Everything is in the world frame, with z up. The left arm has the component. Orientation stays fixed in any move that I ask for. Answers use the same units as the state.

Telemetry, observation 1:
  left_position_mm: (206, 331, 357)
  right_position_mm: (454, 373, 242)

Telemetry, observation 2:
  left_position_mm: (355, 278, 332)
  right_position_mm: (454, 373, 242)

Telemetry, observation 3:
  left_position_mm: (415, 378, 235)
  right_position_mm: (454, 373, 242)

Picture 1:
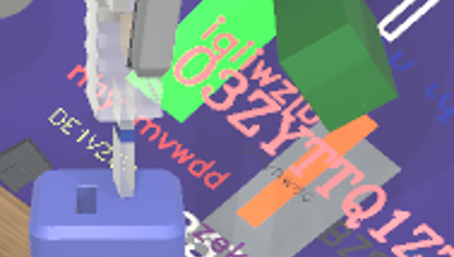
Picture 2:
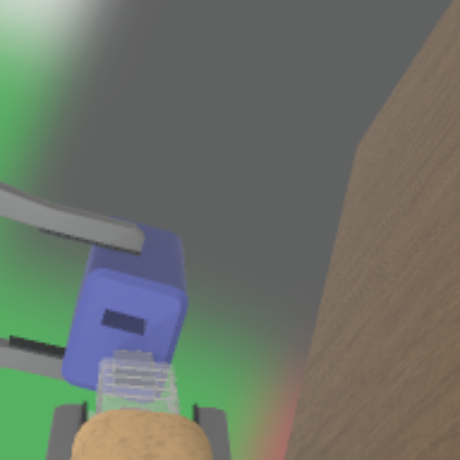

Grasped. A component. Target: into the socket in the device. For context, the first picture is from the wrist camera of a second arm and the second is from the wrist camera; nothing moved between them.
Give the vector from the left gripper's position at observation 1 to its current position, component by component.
(209, 47, -122)
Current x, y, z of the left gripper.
(415, 378, 235)
